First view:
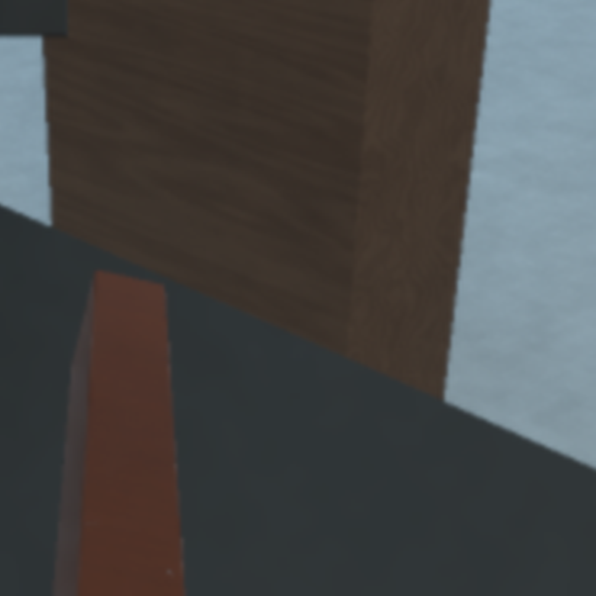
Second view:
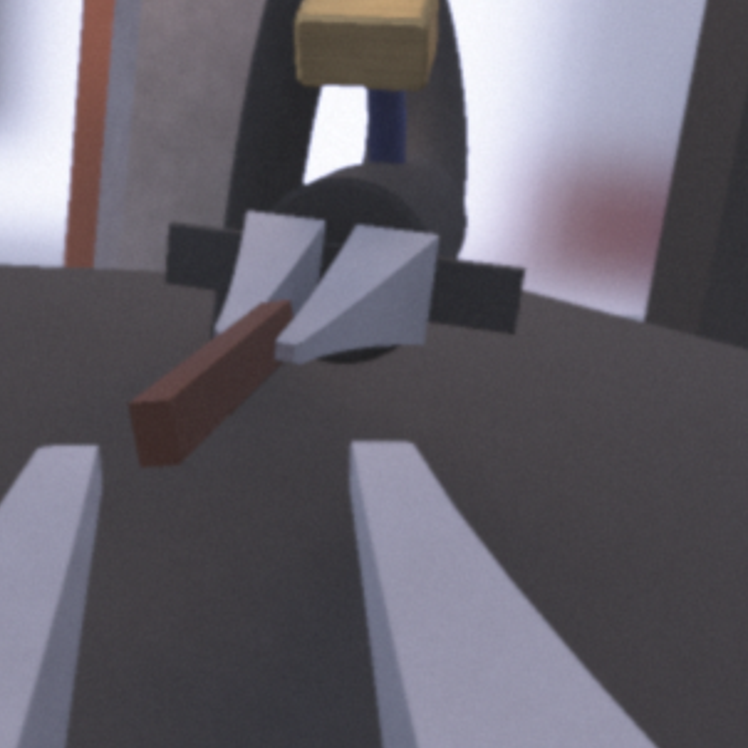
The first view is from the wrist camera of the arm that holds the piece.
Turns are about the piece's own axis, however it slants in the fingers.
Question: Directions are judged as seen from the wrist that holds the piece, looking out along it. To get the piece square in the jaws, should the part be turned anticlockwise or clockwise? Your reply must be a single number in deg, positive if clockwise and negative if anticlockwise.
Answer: -15
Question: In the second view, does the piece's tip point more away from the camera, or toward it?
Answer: Toward
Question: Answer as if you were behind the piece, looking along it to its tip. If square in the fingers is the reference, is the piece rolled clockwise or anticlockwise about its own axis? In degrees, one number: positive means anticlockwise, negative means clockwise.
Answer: -15
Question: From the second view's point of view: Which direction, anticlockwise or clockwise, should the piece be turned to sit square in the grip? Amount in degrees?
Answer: 15 deg clockwise
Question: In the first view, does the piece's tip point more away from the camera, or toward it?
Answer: Away
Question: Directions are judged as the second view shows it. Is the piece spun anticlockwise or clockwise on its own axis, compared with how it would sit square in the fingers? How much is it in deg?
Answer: 15 deg anticlockwise
